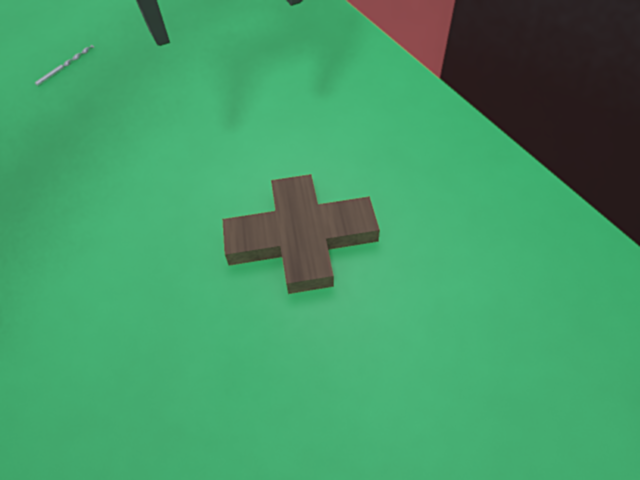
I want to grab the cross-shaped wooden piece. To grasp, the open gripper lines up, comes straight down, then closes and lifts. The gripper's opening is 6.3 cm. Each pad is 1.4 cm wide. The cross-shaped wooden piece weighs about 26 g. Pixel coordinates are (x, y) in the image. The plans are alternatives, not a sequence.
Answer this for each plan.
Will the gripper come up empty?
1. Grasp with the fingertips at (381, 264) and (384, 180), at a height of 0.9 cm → Yes.
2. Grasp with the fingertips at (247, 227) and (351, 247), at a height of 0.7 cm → Yes.
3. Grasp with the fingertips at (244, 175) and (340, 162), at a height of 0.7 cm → Yes.
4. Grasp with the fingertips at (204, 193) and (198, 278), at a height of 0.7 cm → Yes.
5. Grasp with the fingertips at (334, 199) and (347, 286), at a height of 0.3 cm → No.
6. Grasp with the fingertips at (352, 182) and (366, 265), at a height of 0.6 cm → No.
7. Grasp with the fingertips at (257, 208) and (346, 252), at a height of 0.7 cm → No.
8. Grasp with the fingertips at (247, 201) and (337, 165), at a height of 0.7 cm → No.
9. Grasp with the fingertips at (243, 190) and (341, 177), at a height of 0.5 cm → No.
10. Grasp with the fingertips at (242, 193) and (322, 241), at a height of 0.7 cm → Yes.
